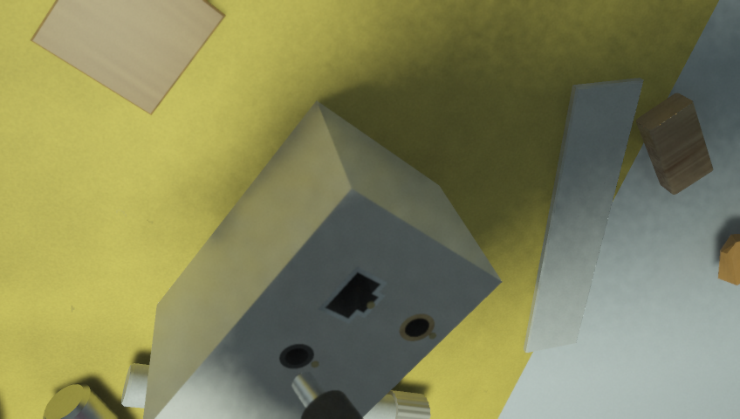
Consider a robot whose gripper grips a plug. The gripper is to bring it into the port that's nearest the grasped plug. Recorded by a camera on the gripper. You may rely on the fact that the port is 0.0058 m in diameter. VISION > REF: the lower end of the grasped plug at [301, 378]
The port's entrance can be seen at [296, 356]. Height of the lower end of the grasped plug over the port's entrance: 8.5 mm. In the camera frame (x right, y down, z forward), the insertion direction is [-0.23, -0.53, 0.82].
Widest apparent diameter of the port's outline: 24 px
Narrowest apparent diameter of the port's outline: 16 px
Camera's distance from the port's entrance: 14.6 cm
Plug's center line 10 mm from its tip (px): [321, 408]
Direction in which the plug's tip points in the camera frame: [-0.55, -0.44, 0.71]

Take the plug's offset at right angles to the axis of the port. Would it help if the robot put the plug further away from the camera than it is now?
Yes

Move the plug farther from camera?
Yes

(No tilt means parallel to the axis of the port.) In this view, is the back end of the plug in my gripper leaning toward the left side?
No

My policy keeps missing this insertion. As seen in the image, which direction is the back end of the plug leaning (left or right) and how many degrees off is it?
Right, 20 degrees
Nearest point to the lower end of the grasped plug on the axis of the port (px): [301, 383]
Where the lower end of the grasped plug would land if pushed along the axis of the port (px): [296, 352]
